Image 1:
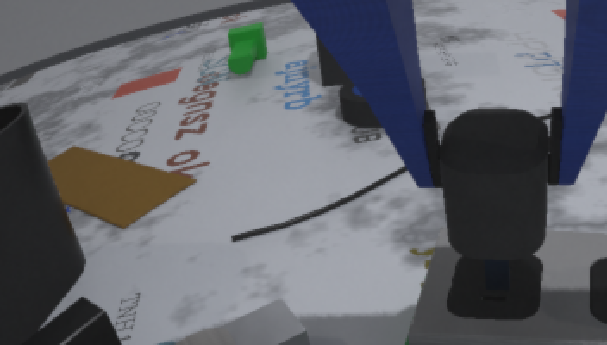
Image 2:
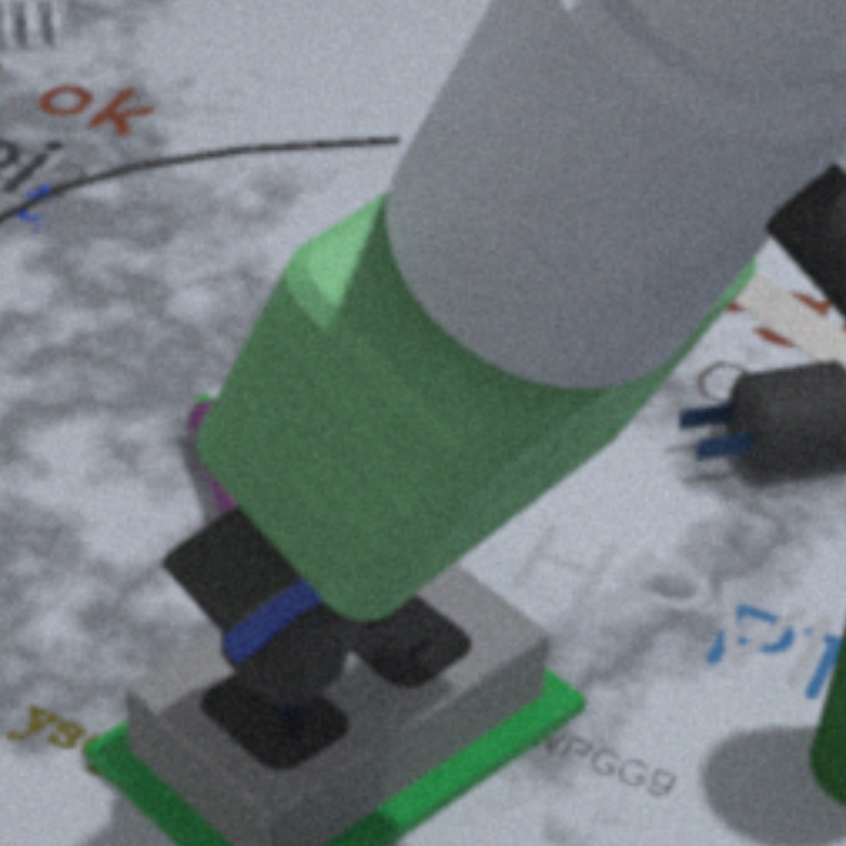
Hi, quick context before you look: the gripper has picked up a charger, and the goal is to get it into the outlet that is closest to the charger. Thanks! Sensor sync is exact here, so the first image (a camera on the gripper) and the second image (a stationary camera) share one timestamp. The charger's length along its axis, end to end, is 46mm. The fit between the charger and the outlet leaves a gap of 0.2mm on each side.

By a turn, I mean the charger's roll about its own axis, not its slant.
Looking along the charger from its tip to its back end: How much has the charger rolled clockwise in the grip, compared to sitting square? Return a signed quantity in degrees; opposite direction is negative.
-5
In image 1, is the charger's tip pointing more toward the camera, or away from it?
away
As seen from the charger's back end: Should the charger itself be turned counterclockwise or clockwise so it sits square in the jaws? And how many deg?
counterclockwise, 5 deg
